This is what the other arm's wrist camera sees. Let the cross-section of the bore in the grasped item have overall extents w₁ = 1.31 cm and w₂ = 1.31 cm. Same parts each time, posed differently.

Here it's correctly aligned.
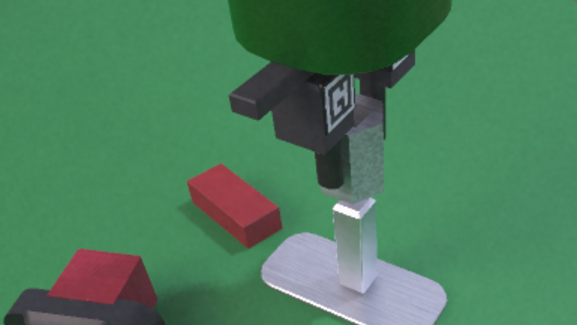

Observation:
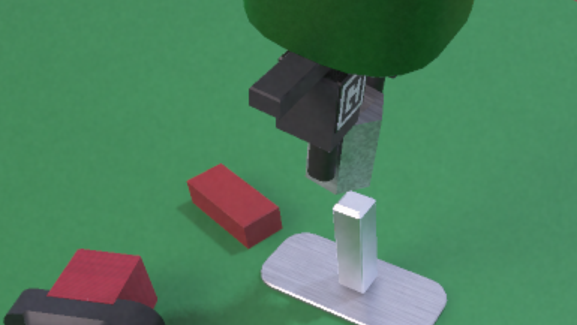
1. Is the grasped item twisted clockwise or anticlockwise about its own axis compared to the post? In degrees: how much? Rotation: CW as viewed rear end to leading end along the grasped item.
clockwise, 4 degrees
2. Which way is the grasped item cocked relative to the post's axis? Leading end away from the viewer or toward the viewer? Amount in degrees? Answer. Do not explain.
away, 5 degrees
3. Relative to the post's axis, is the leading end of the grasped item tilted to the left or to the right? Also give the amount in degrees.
left, 9 degrees
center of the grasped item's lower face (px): [339, 169]
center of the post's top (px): [354, 200]
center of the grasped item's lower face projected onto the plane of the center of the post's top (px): [342, 209]

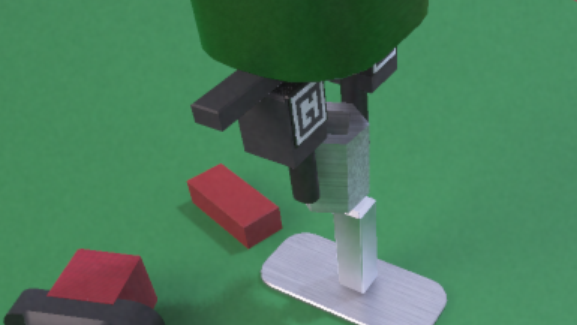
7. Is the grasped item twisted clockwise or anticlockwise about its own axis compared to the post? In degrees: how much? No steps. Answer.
anticlockwise, 26 degrees
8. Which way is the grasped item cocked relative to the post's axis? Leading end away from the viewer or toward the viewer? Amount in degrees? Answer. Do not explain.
away, 1 degree
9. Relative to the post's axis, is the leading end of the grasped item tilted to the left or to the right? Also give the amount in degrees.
left, 2 degrees
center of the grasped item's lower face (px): [332, 192]
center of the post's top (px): [354, 200]
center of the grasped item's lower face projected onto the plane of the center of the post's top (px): [335, 216]

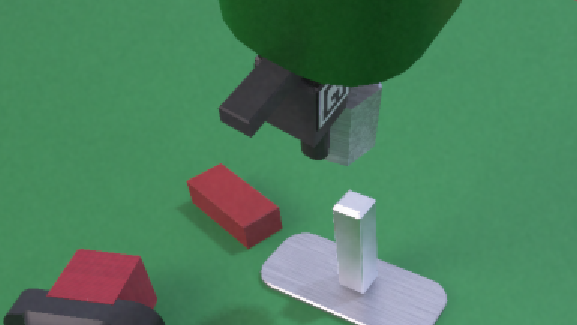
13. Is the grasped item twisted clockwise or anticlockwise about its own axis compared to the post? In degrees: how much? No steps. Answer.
anticlockwise, 14 degrees
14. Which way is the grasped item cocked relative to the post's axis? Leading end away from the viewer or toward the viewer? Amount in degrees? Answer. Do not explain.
away, 17 degrees
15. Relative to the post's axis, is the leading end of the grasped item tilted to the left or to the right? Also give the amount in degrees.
left, 4 degrees
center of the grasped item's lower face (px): [338, 136]
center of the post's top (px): [354, 200]
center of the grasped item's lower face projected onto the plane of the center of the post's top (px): [343, 200]

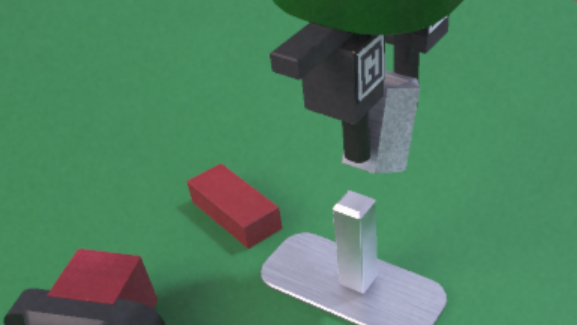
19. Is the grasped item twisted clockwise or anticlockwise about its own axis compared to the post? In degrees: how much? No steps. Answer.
0 degrees
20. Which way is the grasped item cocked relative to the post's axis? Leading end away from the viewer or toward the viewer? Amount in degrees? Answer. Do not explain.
toward, 17 degrees
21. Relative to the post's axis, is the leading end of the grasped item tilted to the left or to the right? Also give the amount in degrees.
left, 10 degrees
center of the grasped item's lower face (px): [373, 161]
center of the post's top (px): [354, 200]
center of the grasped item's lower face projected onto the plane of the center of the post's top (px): [374, 197]

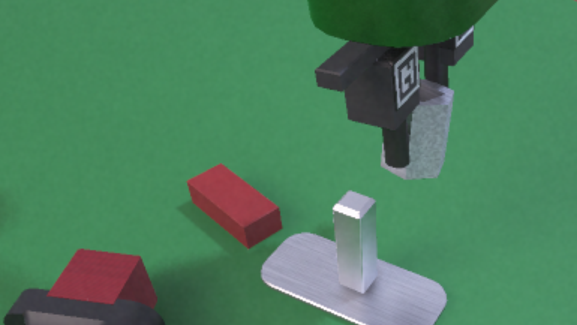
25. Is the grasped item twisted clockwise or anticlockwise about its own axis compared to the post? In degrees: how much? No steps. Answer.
clockwise, 16 degrees
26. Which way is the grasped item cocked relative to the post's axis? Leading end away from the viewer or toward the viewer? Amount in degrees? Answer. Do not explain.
toward, 9 degrees
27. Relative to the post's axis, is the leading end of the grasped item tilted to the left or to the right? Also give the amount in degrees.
left, 5 degrees
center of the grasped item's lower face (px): [412, 164]
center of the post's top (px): [354, 200]
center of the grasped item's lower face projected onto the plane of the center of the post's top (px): [412, 174]

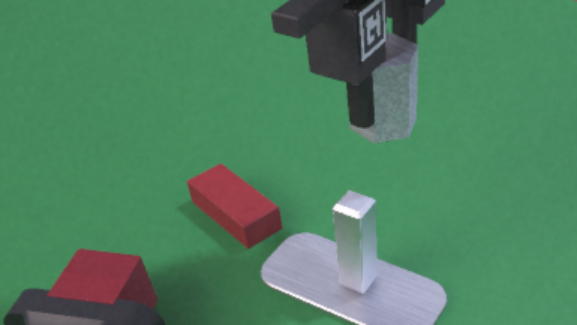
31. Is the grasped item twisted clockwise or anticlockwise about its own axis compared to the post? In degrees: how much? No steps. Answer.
clockwise, 16 degrees
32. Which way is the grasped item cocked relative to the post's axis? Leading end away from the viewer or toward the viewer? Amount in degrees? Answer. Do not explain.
toward, 1 degree
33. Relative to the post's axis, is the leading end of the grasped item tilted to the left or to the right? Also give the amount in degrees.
right, 1 degree
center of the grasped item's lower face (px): [383, 124]
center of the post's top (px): [354, 200]
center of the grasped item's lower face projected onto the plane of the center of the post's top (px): [384, 167]

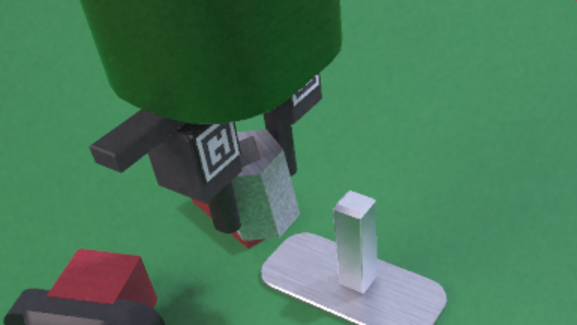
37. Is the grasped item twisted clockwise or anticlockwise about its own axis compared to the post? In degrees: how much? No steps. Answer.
clockwise, 30 degrees
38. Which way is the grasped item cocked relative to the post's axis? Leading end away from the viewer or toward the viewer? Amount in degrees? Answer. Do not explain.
away, 2 degrees
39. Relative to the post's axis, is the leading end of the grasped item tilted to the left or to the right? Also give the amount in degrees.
right, 5 degrees
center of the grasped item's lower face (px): [264, 217]
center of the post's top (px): [354, 200]
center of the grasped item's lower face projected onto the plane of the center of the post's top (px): [265, 224]
